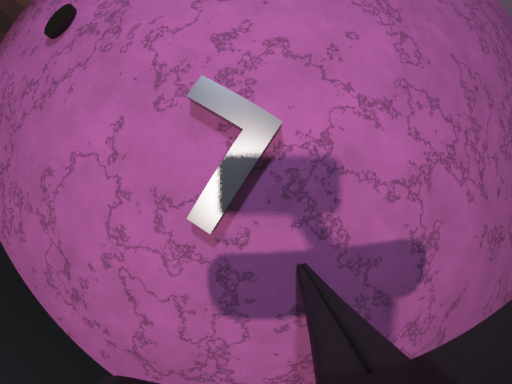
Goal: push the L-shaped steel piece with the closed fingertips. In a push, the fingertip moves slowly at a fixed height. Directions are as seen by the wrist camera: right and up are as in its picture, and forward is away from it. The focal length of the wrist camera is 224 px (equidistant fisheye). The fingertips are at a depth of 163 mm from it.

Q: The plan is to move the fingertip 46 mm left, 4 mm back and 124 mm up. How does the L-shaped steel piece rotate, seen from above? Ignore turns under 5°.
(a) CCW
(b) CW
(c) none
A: a

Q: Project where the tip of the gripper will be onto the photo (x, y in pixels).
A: (241, 105)

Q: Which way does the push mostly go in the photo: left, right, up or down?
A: up

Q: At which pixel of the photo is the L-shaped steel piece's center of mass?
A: (230, 145)

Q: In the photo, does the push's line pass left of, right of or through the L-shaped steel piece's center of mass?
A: Right of it
